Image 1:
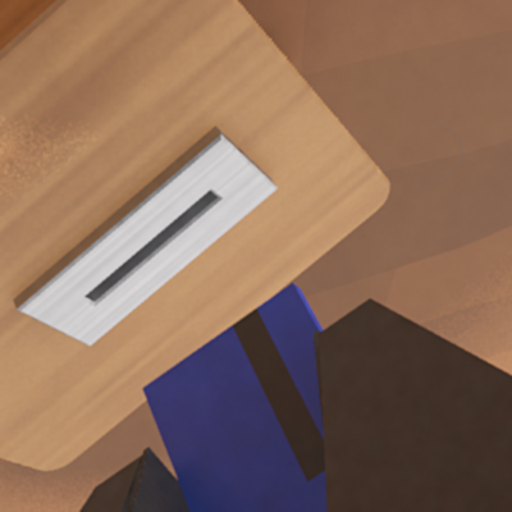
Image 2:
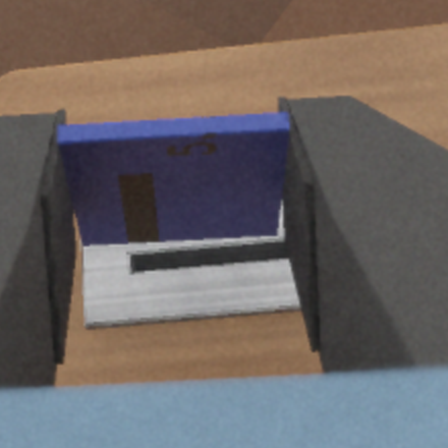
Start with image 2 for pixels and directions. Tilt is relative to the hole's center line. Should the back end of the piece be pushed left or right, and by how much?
Left, 5°
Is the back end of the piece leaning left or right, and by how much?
Right, 5°
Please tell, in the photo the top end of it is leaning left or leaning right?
right
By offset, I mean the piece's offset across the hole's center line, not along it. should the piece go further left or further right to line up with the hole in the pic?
further right
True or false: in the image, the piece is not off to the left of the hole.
False
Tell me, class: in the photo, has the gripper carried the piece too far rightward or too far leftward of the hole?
It has carried it too far leftward.
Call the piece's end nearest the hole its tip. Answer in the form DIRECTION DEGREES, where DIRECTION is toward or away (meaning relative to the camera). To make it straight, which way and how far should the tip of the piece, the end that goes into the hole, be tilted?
away 2
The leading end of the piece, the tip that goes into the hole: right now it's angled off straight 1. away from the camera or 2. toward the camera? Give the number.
2
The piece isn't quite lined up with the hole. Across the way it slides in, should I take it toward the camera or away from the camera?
away
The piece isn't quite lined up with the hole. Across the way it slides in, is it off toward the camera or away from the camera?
toward
